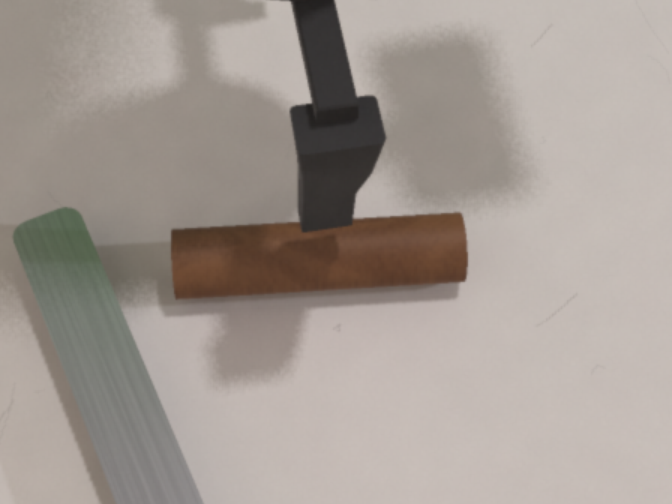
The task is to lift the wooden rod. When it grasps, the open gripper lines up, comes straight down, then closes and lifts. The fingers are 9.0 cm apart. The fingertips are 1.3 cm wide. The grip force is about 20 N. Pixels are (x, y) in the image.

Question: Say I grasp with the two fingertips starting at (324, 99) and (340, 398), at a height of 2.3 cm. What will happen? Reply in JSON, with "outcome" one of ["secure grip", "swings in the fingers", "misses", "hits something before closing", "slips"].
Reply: {"outcome": "misses"}
